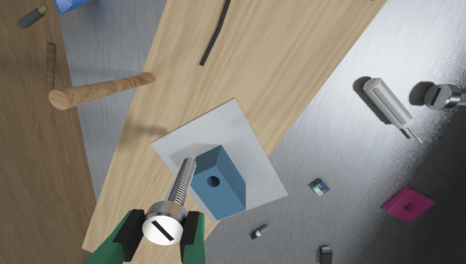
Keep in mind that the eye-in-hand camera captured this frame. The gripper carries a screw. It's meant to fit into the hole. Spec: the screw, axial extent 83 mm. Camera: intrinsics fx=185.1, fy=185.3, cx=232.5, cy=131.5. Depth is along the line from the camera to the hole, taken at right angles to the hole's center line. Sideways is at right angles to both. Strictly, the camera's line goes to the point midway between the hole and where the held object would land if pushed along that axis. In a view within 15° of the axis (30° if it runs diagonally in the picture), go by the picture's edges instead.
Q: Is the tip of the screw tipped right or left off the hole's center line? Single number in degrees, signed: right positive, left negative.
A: -4

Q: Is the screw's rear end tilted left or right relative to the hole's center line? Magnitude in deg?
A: Right, 4°

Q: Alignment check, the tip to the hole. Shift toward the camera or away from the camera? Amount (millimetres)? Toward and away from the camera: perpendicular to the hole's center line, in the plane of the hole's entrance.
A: Away, 29.0 mm

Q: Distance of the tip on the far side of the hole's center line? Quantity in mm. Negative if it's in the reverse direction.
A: -29.0

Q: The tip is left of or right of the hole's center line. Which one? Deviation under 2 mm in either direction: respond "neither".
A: Left

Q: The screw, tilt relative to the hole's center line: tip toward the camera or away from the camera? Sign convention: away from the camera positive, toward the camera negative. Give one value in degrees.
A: +2

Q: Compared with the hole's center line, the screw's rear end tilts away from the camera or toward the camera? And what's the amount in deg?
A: Toward, 2°
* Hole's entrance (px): x=213, y=181
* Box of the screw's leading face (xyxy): [182, 157, 196, 168]
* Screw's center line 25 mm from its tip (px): x=183, y=177
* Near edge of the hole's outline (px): x=215, y=176
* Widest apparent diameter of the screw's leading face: 14 px
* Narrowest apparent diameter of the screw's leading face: 11 px
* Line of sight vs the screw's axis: 34°
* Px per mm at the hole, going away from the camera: 0.6
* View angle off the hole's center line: 39°
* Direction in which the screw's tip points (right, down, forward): [-0.01, -0.39, 0.92]
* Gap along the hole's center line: 20.1 mm
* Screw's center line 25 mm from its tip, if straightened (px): x=182, y=177
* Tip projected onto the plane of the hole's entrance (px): x=194, y=153
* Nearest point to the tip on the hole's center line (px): x=210, y=192
